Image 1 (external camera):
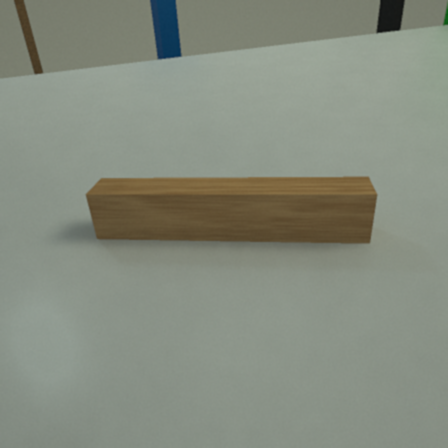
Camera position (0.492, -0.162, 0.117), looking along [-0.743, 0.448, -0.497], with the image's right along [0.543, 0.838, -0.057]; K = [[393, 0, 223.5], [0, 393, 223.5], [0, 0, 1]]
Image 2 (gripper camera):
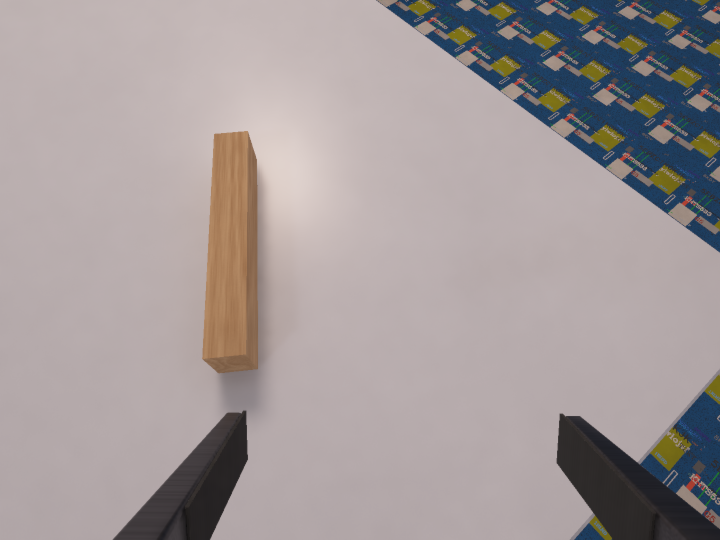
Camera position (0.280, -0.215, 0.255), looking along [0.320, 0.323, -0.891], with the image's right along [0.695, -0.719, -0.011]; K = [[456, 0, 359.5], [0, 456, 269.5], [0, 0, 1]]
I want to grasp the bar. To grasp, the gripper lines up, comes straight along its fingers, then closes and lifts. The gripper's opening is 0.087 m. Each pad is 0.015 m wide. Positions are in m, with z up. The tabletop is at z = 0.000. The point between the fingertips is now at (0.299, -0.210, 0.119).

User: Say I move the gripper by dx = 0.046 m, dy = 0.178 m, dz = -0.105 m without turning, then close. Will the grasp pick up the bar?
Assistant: Yes.

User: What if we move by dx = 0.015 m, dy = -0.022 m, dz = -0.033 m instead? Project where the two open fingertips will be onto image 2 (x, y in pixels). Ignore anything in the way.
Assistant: (344, 460) and (601, 463)

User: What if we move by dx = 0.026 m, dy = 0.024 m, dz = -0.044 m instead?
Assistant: (285, 358) and (501, 359)
